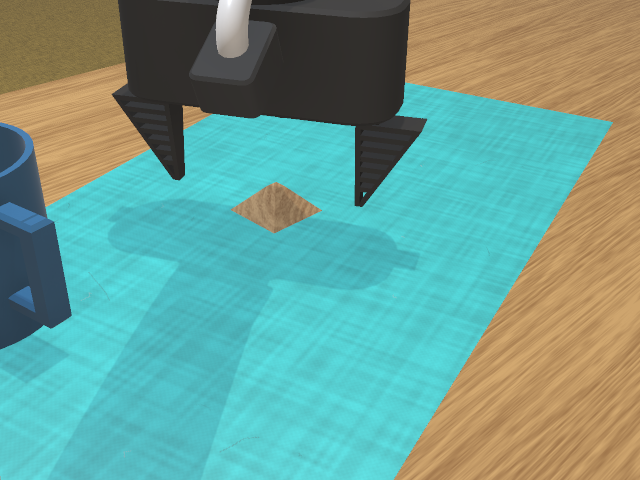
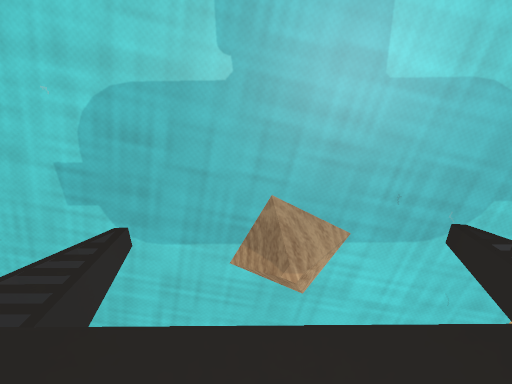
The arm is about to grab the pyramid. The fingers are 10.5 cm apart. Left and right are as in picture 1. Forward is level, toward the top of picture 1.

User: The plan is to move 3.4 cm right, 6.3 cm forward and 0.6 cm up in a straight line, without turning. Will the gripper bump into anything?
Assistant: No
